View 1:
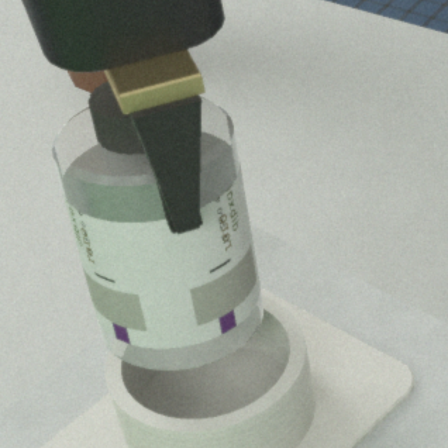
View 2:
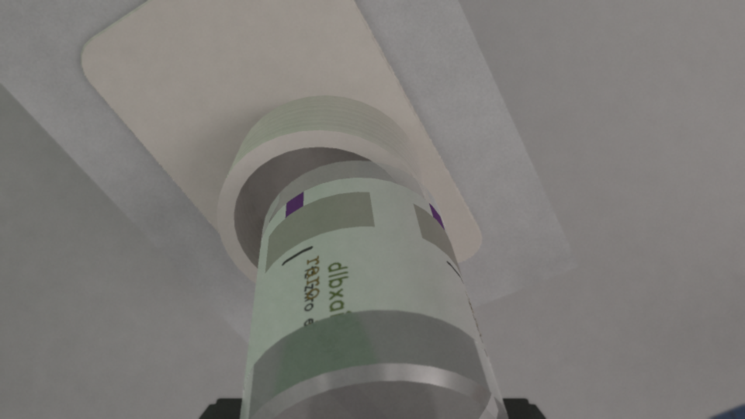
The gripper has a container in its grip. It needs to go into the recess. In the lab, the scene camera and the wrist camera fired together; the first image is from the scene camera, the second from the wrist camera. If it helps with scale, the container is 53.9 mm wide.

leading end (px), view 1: (184, 322)
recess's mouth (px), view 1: (205, 356)
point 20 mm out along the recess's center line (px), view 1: (194, 313)
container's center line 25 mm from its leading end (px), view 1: (170, 261)
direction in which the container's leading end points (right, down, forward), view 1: [0.02, 0.75, 0.66]
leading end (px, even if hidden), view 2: (353, 234)
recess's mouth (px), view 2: (323, 227)
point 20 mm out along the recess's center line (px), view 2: (318, 266)
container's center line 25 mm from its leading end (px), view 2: (359, 292)
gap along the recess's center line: 9 mm
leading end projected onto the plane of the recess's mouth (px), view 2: (354, 219)
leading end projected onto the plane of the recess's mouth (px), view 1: (188, 340)

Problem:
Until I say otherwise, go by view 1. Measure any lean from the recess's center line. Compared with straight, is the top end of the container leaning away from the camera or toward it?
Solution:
Away

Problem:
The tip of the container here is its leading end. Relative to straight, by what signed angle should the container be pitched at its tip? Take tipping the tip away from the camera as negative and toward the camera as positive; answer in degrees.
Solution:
-5°

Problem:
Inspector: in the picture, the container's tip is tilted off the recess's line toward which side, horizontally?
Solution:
Left

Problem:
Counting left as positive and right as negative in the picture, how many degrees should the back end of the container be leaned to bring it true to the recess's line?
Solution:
2°

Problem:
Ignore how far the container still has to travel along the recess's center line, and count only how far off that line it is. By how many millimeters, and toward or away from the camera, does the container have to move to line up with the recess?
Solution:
10 mm toward the camera.

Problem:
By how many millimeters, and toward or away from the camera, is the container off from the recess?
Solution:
10 mm away from the camera.

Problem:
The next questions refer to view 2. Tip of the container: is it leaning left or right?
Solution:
Left.

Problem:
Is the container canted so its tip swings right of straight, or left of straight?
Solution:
Left

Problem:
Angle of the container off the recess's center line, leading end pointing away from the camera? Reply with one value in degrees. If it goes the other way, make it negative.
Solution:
-2

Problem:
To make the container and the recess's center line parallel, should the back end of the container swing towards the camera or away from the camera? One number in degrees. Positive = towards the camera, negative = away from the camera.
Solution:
2
